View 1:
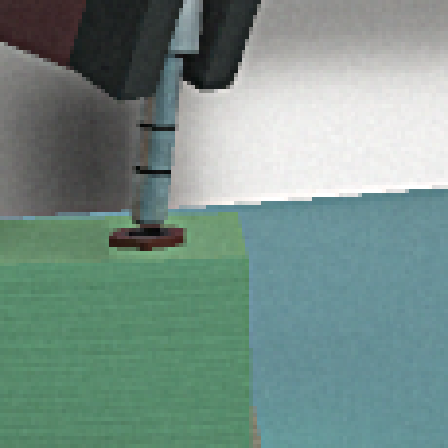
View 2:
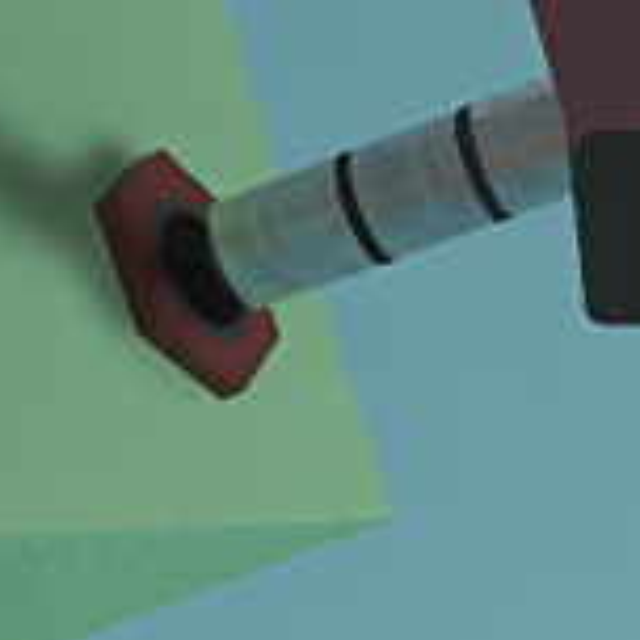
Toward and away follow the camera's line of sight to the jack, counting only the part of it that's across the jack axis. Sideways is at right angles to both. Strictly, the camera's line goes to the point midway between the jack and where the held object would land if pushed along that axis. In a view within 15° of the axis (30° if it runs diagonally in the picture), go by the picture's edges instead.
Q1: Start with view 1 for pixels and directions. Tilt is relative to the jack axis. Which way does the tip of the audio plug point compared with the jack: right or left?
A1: Left
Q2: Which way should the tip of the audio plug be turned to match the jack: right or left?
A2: Right
